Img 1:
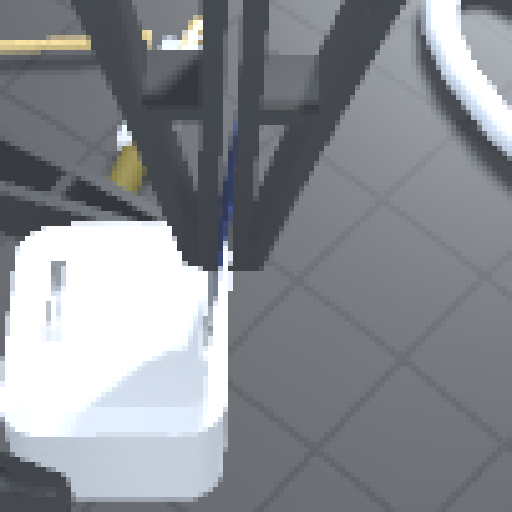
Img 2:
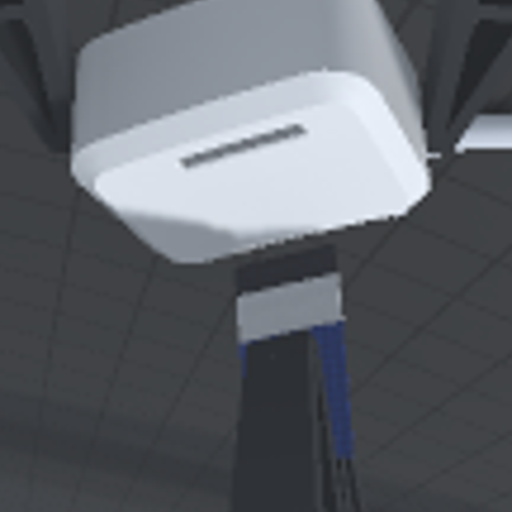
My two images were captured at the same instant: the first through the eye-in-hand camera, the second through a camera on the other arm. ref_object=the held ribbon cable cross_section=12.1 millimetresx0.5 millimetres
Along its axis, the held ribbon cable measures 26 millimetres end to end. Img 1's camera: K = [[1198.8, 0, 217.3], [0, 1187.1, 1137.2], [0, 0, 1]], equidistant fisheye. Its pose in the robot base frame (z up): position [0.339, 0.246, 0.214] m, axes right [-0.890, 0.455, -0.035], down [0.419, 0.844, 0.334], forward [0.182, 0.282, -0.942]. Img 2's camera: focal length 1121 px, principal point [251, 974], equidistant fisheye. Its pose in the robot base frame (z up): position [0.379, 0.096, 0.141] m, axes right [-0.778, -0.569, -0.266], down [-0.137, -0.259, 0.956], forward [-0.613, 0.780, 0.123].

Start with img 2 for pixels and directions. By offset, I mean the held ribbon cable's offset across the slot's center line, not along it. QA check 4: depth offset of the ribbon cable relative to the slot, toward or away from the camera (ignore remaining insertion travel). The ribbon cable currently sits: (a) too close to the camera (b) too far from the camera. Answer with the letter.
b

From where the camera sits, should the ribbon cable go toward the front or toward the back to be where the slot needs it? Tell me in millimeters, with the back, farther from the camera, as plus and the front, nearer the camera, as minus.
-17.7 mm

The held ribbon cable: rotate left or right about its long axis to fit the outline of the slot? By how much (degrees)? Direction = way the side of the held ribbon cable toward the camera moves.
left, 1°

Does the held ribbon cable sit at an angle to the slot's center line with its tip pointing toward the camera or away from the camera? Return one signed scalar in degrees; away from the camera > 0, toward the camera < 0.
-4
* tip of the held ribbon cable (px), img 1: [209, 308]
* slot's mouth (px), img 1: [53, 299]
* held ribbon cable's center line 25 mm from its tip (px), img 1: [232, 166]
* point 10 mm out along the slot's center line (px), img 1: [45, 248]
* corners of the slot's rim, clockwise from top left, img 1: [50, 259], [64, 259], [57, 342], [42, 342]
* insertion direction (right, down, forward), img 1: [-0.02, -0.04, 1.00]
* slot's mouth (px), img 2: [240, 148]
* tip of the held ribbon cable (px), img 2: [284, 256]
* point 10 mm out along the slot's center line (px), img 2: [242, 224]
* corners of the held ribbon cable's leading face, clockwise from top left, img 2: [234, 267], [334, 243], [335, 245], [236, 269]
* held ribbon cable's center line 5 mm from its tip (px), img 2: [287, 293]
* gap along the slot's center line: 2.2 mm
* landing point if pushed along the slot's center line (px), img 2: [283, 240]
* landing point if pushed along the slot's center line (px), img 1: [208, 319]
